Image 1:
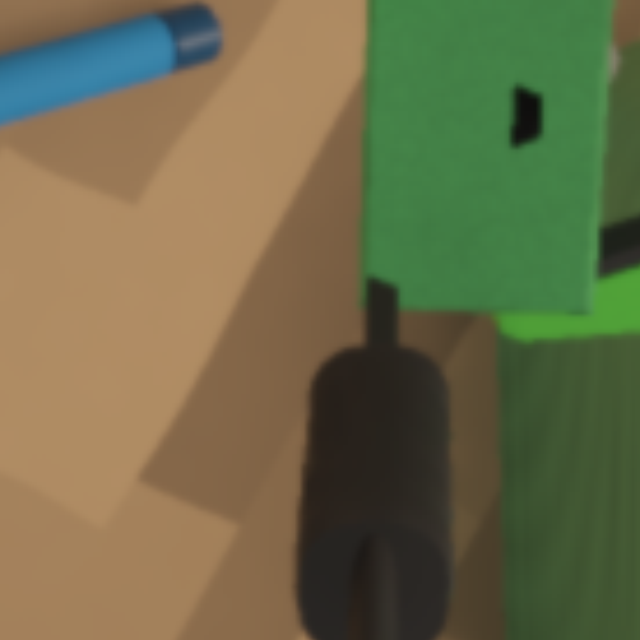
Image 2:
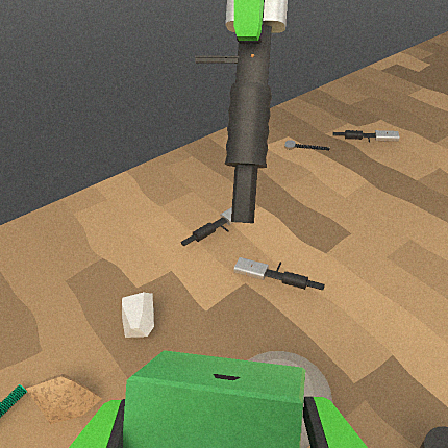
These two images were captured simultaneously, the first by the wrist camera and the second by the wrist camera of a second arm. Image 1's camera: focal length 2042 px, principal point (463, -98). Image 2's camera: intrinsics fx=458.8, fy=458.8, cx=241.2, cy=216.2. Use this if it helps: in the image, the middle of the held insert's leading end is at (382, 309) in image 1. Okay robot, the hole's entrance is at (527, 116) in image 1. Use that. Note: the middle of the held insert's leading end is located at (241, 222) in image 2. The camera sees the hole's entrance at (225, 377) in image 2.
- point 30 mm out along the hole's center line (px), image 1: (557, 346)
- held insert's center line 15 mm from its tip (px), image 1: (377, 464)
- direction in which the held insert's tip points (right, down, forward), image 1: [-0.02, -0.30, 0.95]
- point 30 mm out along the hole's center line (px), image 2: (238, 193)
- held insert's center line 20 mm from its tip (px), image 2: (249, 113)
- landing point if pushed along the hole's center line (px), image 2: (232, 360)
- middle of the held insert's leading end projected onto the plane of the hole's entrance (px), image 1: (387, 123)
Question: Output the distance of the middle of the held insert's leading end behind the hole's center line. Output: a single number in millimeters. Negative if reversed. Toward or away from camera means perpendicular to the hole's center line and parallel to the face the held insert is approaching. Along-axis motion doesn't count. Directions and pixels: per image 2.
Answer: 9.1
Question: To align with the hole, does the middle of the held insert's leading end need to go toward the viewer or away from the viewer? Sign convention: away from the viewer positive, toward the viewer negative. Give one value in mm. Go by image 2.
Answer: -9.1
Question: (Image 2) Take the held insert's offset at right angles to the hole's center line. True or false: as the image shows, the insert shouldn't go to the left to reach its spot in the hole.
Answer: False
